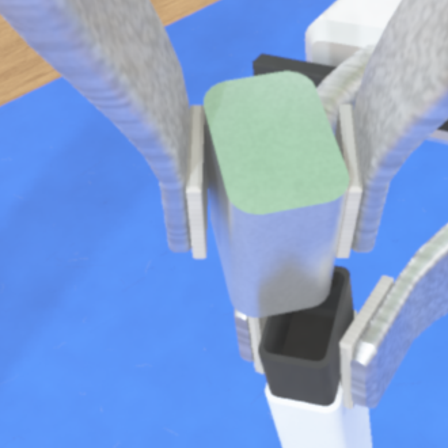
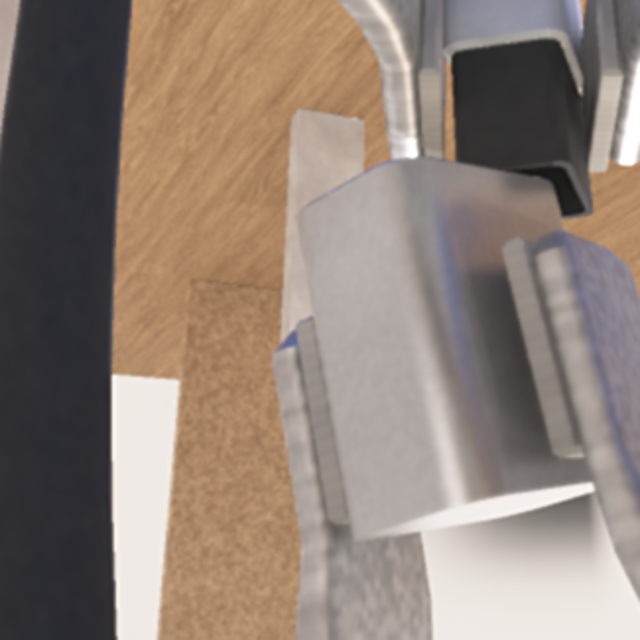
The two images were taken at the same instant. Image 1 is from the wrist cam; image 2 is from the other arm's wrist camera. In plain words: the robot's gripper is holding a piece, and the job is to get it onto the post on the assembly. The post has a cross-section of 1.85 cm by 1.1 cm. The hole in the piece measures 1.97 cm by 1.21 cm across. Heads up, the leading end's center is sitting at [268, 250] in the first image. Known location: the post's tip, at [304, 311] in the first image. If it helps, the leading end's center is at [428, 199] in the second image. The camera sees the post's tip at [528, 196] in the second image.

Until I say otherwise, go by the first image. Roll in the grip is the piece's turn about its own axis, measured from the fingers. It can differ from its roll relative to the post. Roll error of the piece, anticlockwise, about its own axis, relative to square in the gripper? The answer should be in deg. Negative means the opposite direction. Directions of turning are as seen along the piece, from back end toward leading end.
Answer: 12.7
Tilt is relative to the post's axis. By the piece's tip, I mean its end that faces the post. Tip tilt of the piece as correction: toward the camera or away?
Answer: As correction, the tip should be tilted 5.8° toward the camera.
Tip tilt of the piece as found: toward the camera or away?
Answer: As found, the tip is tilted 5.8° away from the camera.
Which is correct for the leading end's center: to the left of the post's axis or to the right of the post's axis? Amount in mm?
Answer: 4 mm left
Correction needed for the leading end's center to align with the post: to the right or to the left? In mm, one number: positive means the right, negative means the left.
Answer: 4
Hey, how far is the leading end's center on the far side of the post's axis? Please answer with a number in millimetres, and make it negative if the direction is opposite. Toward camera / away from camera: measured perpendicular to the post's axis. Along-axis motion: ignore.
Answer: 11
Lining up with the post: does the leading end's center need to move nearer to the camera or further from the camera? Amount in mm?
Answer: 11 mm nearer
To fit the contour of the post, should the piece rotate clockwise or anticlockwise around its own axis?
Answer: Clockwise
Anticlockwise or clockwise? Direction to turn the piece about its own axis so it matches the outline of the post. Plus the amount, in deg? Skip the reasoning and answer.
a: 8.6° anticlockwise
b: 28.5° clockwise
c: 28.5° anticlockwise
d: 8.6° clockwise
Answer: b
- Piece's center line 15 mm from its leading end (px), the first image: [270, 195]
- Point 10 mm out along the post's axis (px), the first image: [297, 274]
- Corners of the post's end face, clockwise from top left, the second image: [452, 173], [569, 159], [595, 215], [493, 227]
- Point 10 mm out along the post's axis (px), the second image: [535, 294]
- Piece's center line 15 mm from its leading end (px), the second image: [464, 357]
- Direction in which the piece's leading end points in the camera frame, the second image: [-0.23, -0.89, 0.39]
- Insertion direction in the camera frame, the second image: [-0.05, -0.92, 0.39]
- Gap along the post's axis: 2 mm
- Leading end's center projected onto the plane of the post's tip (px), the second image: [427, 177]
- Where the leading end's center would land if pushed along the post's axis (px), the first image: [270, 257]
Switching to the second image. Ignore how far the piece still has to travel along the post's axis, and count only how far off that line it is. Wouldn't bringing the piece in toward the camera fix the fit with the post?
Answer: No
